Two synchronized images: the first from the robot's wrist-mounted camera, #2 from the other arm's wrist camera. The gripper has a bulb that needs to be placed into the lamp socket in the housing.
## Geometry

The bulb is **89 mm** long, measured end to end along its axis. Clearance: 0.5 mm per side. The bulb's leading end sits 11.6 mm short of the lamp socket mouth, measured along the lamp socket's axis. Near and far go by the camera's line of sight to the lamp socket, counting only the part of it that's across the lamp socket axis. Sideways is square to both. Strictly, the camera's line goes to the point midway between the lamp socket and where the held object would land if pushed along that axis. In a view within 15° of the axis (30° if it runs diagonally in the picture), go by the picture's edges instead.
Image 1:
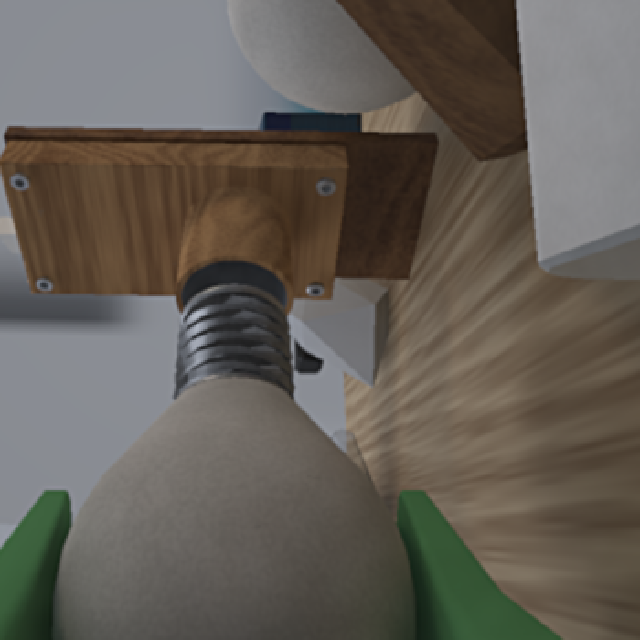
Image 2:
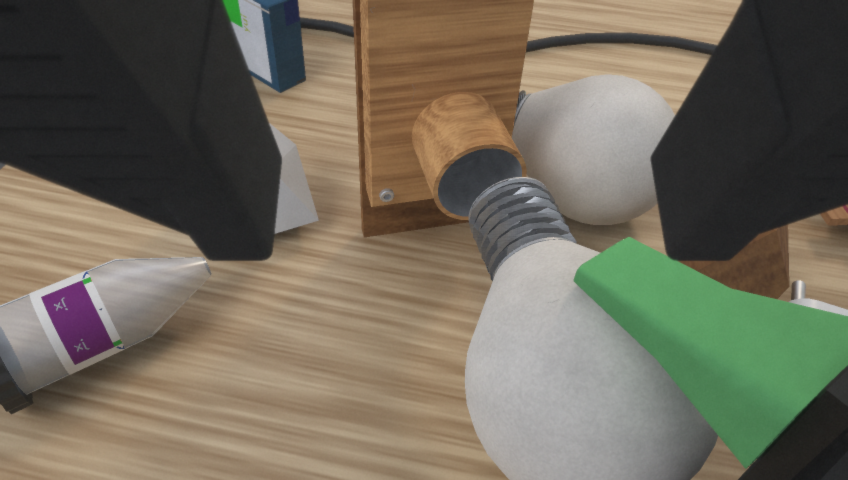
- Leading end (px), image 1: [234, 320]
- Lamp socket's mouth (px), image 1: [234, 299]
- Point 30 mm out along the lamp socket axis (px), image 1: [230, 399]
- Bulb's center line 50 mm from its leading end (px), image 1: [234, 534]
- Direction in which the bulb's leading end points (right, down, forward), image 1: [0.00, -0.62, 0.78]
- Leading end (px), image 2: [508, 207]
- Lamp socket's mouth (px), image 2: [480, 184]
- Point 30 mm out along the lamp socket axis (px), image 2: [513, 253]
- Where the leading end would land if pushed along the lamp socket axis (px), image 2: [496, 182]
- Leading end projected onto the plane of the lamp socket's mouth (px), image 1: [235, 284]

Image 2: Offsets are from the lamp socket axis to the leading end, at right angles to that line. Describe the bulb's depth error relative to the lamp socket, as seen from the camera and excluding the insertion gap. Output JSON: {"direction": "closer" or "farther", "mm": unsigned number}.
{"direction": "farther", "mm": 2.5}

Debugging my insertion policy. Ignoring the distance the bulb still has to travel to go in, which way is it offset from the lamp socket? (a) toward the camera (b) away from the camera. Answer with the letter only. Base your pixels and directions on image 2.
b

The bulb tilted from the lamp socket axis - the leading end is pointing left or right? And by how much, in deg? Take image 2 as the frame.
Right, 1°

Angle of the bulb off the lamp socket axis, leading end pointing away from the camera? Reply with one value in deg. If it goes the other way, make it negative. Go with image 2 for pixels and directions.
-1

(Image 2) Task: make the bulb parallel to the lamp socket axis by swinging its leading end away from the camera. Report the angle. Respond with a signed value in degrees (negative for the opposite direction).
1

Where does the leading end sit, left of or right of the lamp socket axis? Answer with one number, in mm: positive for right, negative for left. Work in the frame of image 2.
4.5

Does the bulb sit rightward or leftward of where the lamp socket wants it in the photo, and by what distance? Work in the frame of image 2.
Rightward, 4.5 mm
